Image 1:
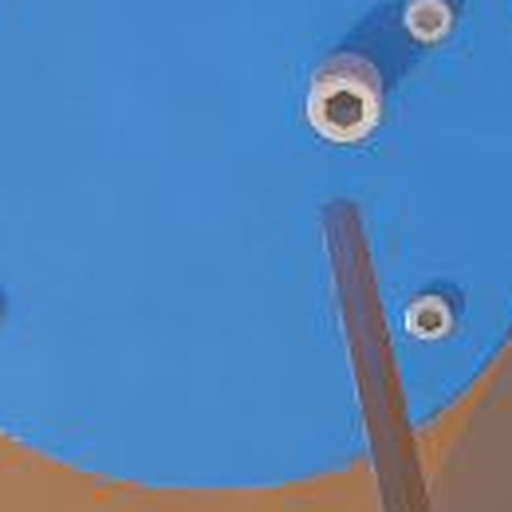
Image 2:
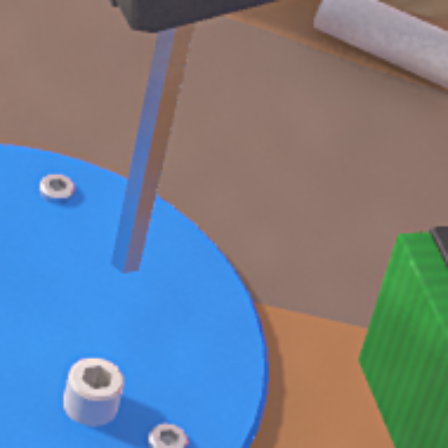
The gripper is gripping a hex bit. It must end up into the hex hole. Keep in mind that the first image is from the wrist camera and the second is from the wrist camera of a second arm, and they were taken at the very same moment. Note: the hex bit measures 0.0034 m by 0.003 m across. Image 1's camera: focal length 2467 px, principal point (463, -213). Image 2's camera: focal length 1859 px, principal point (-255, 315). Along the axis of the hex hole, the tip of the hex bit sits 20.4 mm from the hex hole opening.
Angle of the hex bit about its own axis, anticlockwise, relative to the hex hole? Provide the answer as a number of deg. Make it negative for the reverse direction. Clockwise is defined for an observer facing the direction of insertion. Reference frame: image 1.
0
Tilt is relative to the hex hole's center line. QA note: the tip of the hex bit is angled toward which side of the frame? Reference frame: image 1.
Left
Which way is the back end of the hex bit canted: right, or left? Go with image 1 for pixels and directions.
It's canted right.
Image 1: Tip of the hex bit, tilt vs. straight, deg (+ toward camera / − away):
5°
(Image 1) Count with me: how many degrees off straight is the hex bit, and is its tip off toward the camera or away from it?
5 degrees, toward the camera.
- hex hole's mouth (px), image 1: (344, 109)
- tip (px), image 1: (338, 213)
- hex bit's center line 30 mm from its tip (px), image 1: (391, 448)
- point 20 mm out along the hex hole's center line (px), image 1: (332, 208)
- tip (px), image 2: (126, 261)
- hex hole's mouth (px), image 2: (97, 377)
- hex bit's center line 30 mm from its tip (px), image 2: (162, 92)
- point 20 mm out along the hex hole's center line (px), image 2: (126, 260)
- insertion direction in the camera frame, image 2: [-0.01, 0.65, 0.76]
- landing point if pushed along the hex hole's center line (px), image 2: (96, 381)
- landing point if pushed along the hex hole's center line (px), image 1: (350, 111)
